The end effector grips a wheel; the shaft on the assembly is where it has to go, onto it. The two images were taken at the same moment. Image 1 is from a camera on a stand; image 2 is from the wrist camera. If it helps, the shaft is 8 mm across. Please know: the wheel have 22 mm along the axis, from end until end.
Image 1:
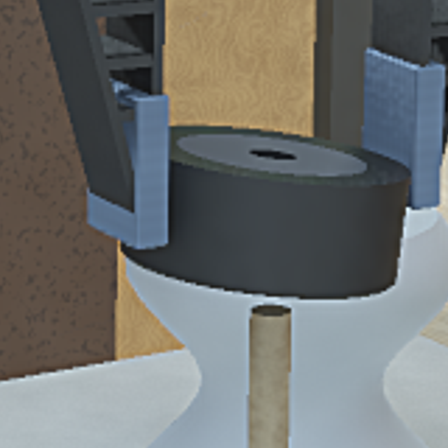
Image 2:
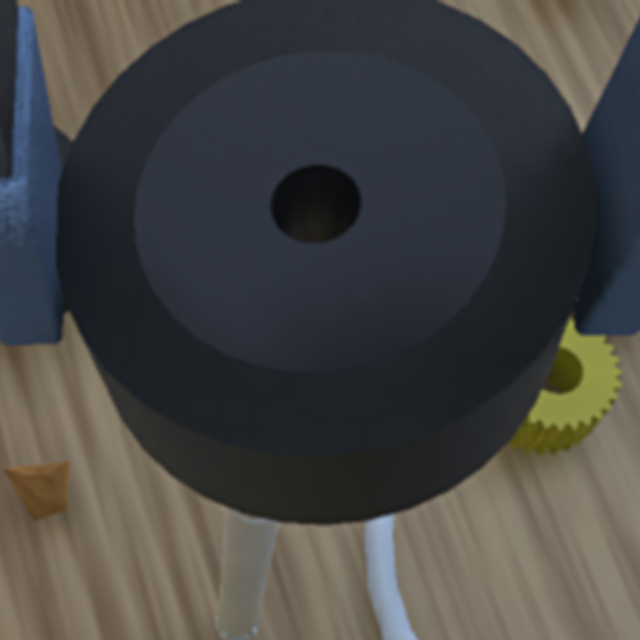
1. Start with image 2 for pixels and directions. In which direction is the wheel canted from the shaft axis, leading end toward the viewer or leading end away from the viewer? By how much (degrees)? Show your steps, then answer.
If it were straight, the wheel would be seen about 29° from end-on
It's seen about 28° from end-on
Its rear end leans 29 - 28 = 1° toward the viewer, so its leading end points away from the viewer
Final answer: 1° away
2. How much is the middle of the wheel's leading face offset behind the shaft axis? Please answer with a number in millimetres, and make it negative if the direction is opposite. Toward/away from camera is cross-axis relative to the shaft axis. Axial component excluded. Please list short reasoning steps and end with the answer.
Image 2: leading end at [321, 309], shaft at [272, 378]
Image 1: leading end at [258, 266], shaft at [270, 310]
Let g be the gap along the axis, d the offset away from image 2's camera, and s the offset to the right in image 2
s ≈ 4.3 mm
In image 2 it looks 8.5 mm out along the axis: 0.43 g + 0.9 d - 0.03 s = 8.5
In image 1 it looks 8.4 mm out along the axis: 0.95 g - 0.28 d - 0.1 s = 8.4
Solving: g = 10.6 mm, d = 4.5 mm
Final answer: +4.5
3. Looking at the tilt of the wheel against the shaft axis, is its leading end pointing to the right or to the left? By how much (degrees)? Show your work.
Leading end at [321, 309]
20 mm back along its center line: [316, 214]
If it were straight, that would be at [341, 211]
The difference has a component of 24.7 px to the left
At about 10.15 px/mm, that's 24.7 / 10.15 = 2.4 mm
Its rear end leans asin(2.4 / 20) = 7° that way, so its leading end points to the right
Final answer: 7° right
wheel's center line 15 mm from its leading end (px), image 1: [268, 189]
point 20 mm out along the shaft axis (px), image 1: [272, 211]
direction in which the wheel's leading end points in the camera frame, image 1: [-0.16, 0.97, 0.20]
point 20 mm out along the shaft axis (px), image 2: [283, 297]
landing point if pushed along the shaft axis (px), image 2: [312, 351]
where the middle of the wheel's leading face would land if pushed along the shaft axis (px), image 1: [257, 318]
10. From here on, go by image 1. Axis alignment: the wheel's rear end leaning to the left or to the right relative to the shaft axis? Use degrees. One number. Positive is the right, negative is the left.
+6
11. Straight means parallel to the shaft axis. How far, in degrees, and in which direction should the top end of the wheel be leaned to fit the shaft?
6° to the left
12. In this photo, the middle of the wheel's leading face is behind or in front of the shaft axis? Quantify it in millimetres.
5.7 mm in front
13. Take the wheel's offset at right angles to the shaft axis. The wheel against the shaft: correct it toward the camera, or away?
away
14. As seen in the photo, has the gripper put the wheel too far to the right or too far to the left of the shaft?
It has put it too far to the left.
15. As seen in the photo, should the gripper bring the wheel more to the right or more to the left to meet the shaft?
It should bring it more to the right.
